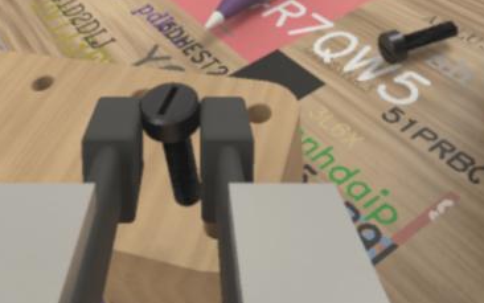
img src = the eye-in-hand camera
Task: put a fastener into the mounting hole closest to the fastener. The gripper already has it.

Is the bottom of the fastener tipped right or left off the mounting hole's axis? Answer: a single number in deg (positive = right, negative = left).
-1
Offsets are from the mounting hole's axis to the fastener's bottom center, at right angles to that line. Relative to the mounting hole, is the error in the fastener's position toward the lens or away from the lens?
Toward the lens
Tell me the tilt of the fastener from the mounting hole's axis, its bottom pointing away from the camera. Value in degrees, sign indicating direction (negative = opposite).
-1
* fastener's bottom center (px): (188, 195)
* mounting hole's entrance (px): (218, 223)
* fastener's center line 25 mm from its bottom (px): (169, 106)
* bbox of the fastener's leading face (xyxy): [174, 184, 201, 207]
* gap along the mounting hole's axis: 13.5 mm
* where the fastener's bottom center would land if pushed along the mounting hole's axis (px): (197, 235)
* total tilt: 1°
